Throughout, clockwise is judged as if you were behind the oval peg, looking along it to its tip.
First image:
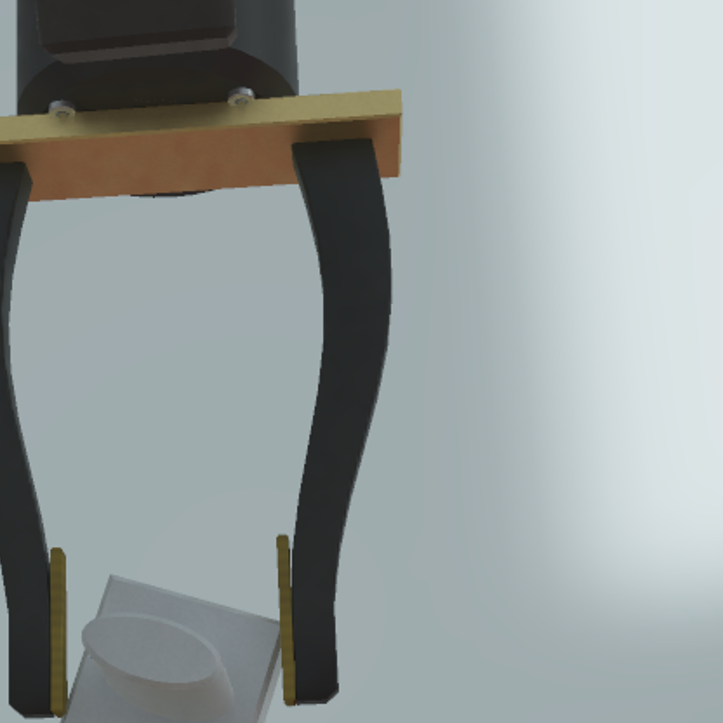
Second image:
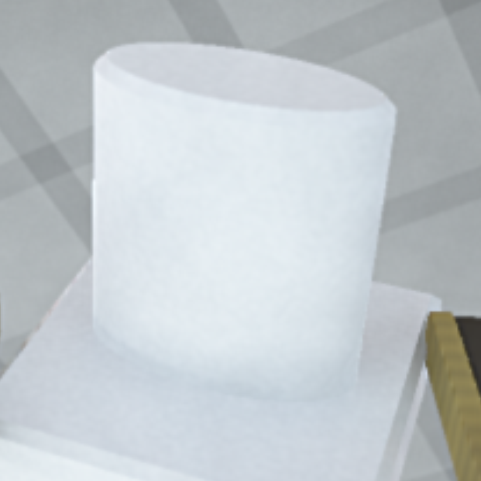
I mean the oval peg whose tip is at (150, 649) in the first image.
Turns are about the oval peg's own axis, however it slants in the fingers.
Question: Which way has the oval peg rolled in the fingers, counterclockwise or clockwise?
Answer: counterclockwise
